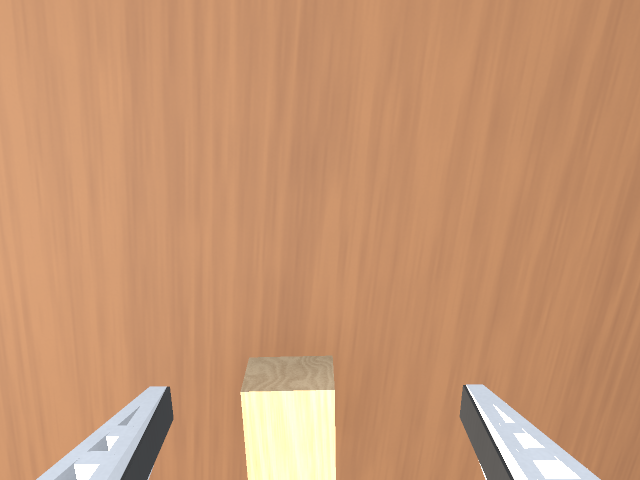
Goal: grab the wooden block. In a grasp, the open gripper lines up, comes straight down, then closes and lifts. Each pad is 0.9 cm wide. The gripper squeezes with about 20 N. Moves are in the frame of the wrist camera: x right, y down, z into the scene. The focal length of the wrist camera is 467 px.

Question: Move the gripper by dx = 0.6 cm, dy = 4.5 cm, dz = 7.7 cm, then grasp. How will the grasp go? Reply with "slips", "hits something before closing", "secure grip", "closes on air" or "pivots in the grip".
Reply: slips

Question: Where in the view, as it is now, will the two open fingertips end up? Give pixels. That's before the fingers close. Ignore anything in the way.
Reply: [246, 447] and [418, 446]

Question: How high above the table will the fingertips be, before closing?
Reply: 0.5 cm
